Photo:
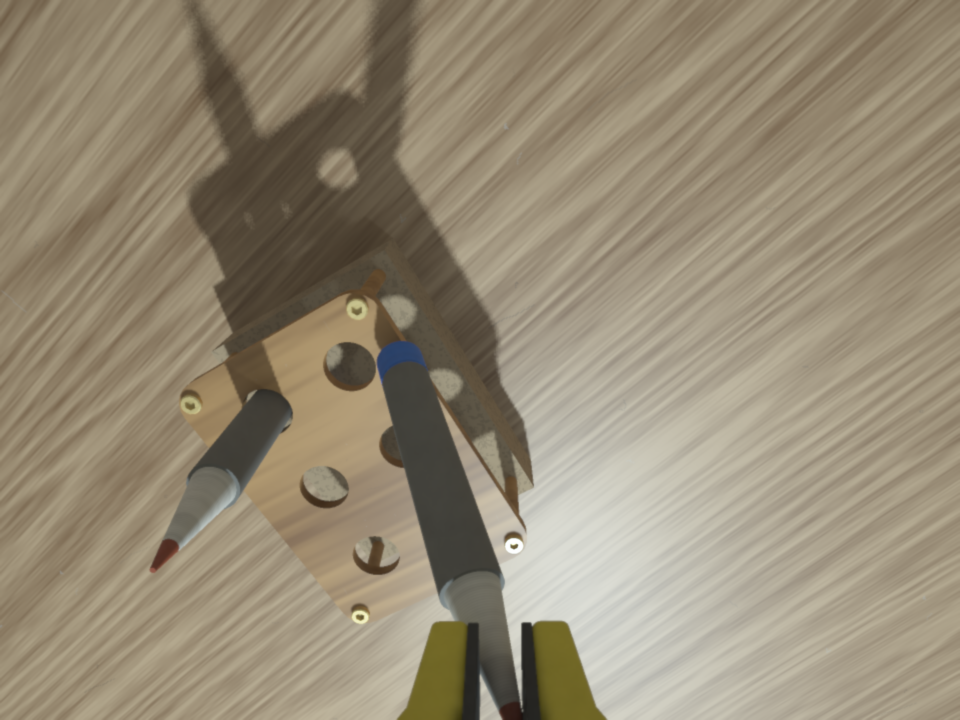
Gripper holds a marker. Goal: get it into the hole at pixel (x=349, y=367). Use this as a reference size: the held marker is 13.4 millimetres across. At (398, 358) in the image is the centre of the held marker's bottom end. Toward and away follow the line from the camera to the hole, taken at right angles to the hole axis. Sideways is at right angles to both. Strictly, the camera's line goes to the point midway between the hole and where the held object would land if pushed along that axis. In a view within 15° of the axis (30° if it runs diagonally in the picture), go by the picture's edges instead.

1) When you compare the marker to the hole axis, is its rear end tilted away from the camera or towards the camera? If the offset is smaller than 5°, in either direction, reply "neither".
Away

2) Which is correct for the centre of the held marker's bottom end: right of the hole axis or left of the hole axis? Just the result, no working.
Right

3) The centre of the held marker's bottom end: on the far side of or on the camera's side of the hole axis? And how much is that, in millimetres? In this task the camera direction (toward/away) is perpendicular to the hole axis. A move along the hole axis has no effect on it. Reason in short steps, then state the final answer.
Leading end at (398, 358), hole at (349, 367)
Gap along the axis ≈ 4.5 mm
Pushed straight in, it lands at (400, 353)
Its miss has a component of 33.7 px towards the camera
Scale that way ≈ 3.09 px/mm
Offset = 33.7 / 3.09 = 10.9 mm
So: Camera's side, 10.9 mm

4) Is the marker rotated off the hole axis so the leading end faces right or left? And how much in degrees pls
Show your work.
Leading end at (398, 358)
50 mm back along its center line: (437, 480)
If it were straight, that would be at (369, 439)
The difference has a component of 81.5 px right
At about 4.41 px/mm, that's 81.5 / 4.41 = 18.5 mm
Its rear end leans asin(18.5 / 50) = 22° that way, so its leading end points left
So: Left, 22°

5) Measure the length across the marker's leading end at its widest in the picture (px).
39 px

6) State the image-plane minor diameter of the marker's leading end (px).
31 px

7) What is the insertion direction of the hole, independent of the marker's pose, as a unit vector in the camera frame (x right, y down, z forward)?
[0.02, -0.37, 0.93]

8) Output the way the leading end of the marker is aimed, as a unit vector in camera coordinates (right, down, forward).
[-0.27, -0.57, 0.77]

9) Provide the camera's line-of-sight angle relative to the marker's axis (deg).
36°

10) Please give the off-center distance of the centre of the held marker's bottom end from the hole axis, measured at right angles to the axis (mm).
16.2 mm
